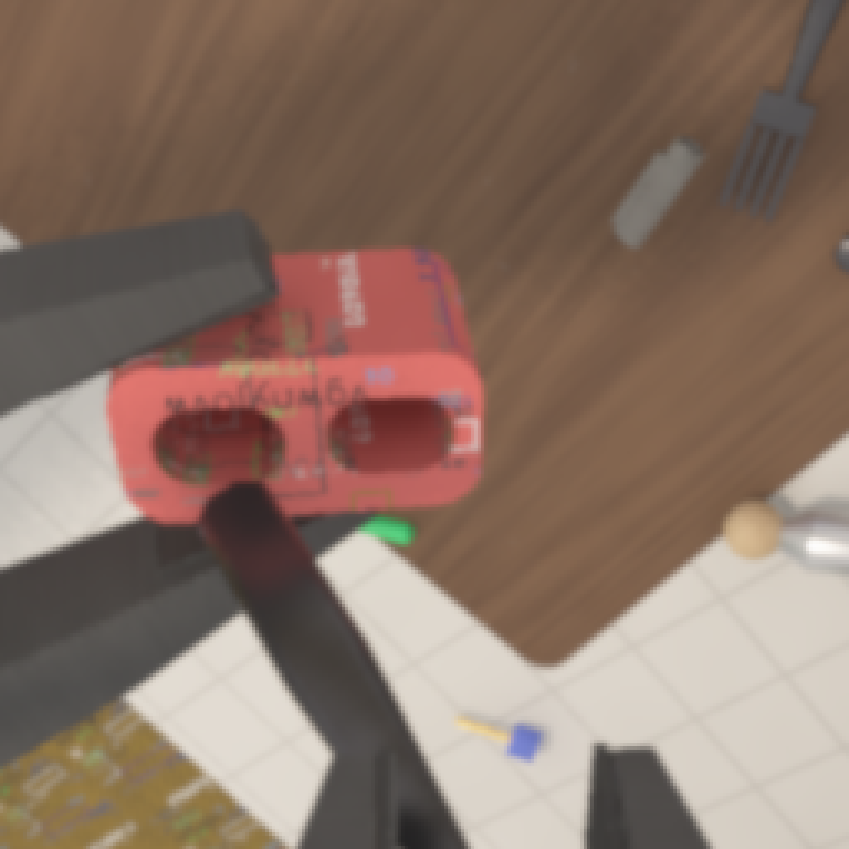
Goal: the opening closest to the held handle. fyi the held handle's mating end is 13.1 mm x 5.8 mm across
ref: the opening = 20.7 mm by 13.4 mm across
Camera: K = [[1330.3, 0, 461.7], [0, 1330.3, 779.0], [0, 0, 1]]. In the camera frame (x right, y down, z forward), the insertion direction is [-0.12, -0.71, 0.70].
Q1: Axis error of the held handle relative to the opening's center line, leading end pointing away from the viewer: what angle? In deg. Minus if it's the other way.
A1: 3
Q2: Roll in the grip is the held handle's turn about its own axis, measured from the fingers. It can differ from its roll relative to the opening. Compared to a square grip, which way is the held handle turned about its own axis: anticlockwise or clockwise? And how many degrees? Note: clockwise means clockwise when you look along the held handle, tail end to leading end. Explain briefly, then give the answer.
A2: Across its leading end, its midline runs from [205, 510] to [247, 484]
Square in the fingers, that would run from [202, 503] to [250, 491]
So it's rolled about 22° anticlockwise
So: anticlockwise, 22 deg
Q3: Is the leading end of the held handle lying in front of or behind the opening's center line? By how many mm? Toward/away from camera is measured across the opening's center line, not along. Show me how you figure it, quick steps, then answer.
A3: Leading end at [226, 497], opening at [219, 446]
Gap along the axis ≈ 1.3 mm
Pushed straight in, it lands at [226, 492]
Its miss has a component of 45.5 px away from the viewer
Scale that way ≈ 5.52 px/mm
Offset = 45.5 / 5.52 = 8.2 mm
So: behind, 8.2 mm
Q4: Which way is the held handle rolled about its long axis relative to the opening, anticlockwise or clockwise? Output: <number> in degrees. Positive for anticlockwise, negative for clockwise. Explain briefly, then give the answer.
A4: Across its leading end, its midline runs from [205, 510] to [247, 484]
Matched to the opening, that would run from [202, 503] to [250, 491]
So it's rolled about 22° anticlockwise
So: 22
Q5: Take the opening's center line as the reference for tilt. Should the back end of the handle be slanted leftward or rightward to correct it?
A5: It should be slanted leftward.
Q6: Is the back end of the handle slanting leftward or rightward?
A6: It slants rightward.
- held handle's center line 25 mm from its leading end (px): [277, 582]
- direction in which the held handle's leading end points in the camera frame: [-0.41, -0.64, 0.65]
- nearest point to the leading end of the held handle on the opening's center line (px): [219, 451]
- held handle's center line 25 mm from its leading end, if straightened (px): [225, 592]
